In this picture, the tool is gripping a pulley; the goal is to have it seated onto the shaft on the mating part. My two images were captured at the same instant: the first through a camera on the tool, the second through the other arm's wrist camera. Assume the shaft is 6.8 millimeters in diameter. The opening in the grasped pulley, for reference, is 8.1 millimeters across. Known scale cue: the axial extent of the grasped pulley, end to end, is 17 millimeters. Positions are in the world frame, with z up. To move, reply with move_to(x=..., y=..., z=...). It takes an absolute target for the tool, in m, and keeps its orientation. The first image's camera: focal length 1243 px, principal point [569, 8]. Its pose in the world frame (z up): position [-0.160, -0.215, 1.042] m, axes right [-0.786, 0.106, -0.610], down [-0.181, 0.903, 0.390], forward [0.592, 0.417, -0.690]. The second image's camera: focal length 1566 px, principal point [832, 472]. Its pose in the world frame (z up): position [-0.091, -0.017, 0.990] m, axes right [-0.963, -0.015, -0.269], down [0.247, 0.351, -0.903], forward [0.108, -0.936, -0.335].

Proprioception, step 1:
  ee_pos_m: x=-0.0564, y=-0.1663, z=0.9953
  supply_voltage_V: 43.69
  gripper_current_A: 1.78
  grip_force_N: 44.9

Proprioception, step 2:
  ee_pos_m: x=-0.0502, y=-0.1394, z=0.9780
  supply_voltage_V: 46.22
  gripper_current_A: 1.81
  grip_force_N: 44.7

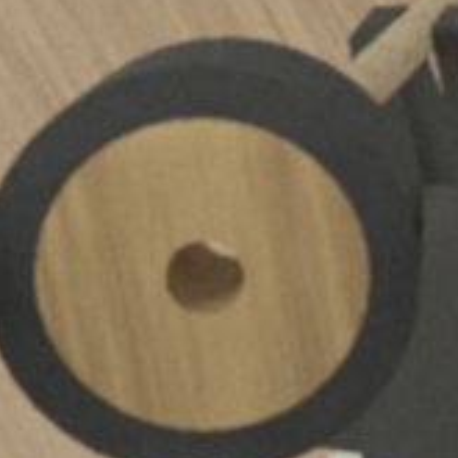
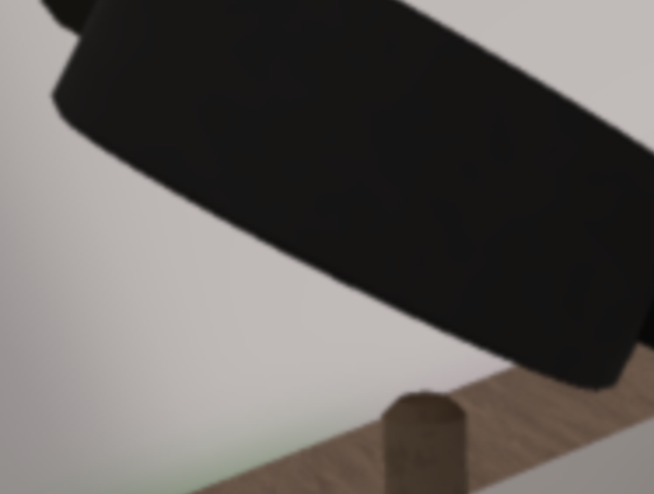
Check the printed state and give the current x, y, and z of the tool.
x=-0.0502, y=-0.1394, z=0.9780
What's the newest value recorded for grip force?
44.7 N
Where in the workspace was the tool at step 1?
x=-0.0564, y=-0.1663, z=0.9953
